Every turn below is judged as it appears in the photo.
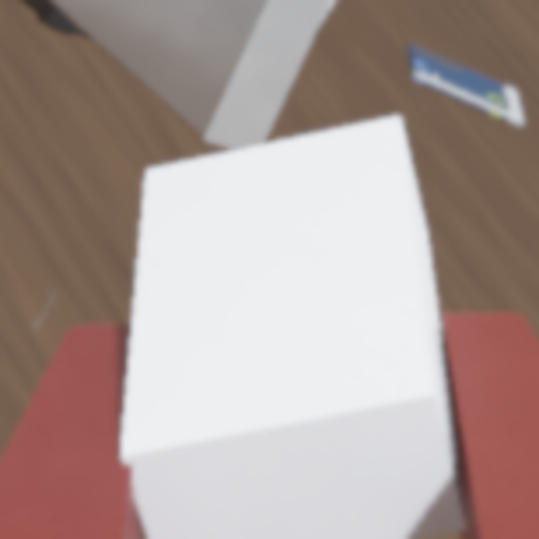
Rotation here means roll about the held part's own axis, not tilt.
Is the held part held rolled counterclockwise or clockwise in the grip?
counterclockwise
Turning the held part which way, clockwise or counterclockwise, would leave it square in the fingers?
clockwise
